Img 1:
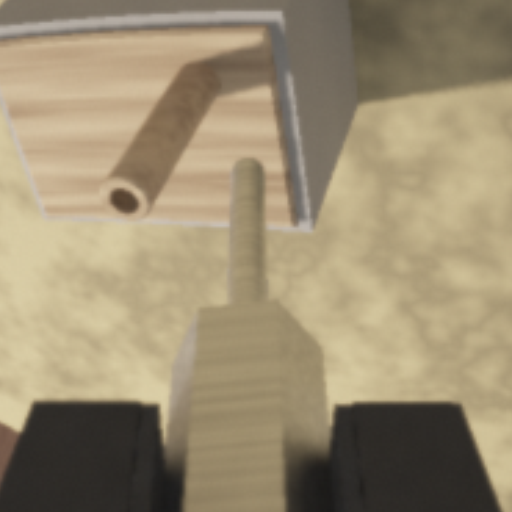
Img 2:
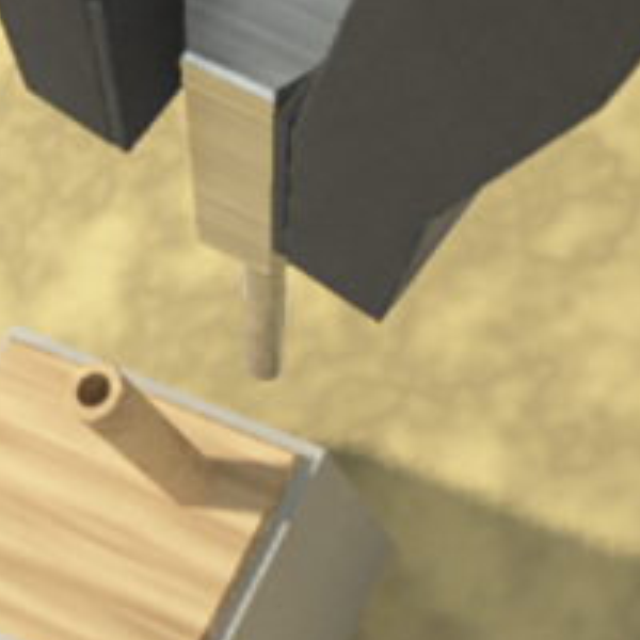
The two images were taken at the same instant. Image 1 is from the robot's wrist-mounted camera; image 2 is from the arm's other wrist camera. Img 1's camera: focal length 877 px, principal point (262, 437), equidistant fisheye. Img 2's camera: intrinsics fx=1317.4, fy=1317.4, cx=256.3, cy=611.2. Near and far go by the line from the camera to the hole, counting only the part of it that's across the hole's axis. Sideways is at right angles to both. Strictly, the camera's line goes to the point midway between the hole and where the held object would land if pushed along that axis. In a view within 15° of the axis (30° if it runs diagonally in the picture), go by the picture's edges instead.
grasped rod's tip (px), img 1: (248, 172)
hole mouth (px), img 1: (123, 201)
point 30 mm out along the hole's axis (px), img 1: (45, 336)
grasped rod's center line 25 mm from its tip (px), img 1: (247, 274)
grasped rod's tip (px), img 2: (263, 364)
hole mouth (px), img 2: (93, 389)
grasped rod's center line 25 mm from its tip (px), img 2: (265, 271)
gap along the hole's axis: 5.3 mm
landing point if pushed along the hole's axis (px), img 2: (276, 380)
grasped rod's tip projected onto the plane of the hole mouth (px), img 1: (258, 151)

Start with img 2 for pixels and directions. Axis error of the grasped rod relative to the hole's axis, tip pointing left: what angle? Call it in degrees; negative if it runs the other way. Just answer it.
12

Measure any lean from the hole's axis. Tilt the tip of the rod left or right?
Right

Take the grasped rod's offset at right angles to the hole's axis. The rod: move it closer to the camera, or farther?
Farther

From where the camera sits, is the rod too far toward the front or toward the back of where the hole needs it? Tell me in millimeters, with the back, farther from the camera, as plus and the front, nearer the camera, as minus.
-18.0 mm

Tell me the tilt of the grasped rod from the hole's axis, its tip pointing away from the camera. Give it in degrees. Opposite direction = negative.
13

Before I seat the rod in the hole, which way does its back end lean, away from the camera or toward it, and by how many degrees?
Toward the camera, by 13 degrees.

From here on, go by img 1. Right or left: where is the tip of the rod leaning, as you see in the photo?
left

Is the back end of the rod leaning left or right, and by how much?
Right, 10°
